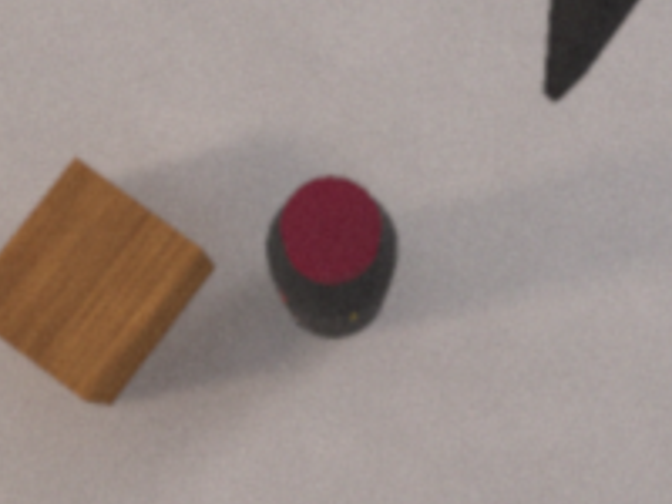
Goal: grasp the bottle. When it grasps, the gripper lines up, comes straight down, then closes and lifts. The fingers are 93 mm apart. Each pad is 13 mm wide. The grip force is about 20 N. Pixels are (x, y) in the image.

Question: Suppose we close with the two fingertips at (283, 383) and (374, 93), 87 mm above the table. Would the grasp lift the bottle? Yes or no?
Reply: Yes
